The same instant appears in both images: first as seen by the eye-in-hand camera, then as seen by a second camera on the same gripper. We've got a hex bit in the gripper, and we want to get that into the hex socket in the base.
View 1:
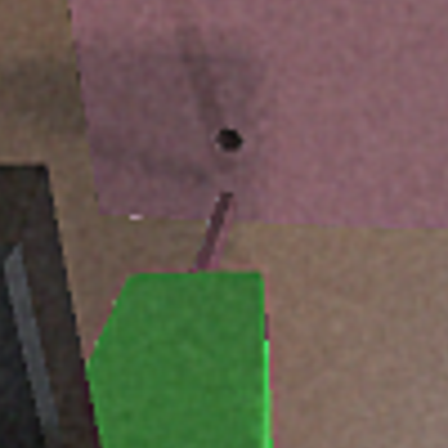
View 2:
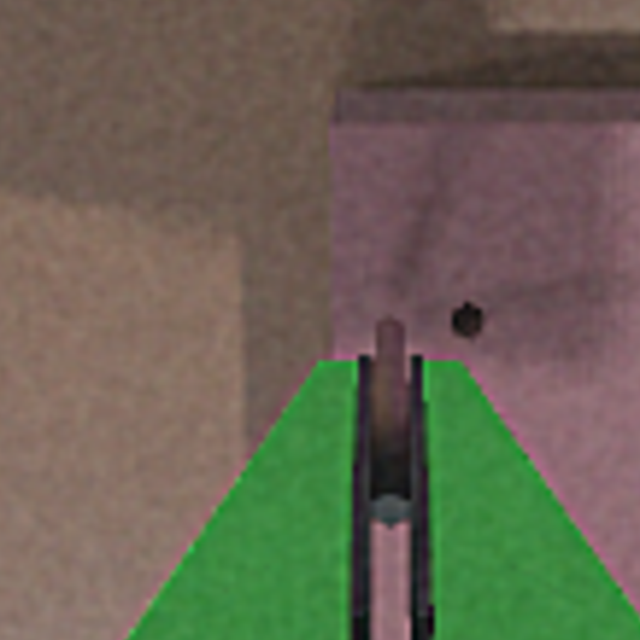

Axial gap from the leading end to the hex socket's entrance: 2.8 mm
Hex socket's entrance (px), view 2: (468, 320)
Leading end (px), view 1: (229, 199)
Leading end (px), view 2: (390, 331)
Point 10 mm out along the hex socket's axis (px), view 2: (474, 355)
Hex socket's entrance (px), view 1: (227, 140)
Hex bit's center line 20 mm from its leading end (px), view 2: (390, 408)

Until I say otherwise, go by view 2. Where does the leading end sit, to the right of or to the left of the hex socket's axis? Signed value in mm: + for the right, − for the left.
-7.9

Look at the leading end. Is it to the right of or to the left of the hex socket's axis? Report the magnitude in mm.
Left, 7.9 mm
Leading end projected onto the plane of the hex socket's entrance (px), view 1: (232, 188)

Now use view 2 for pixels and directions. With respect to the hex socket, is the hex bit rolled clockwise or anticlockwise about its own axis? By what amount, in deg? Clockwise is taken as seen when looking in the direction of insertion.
Unclear from this view: probably between 15° clockwise and 29° anticlockwise. I'd look again from closer, or from another side.
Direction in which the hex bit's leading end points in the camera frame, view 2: [-0.02, -0.19, 0.98]
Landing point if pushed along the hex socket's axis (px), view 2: (390, 322)
